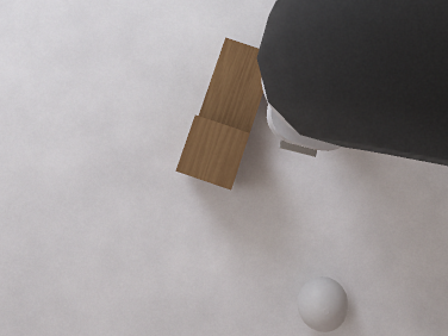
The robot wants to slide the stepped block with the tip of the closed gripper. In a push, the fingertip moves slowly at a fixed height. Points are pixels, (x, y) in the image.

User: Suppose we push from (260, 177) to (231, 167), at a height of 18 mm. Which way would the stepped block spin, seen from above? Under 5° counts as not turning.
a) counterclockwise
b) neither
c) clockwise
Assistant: c
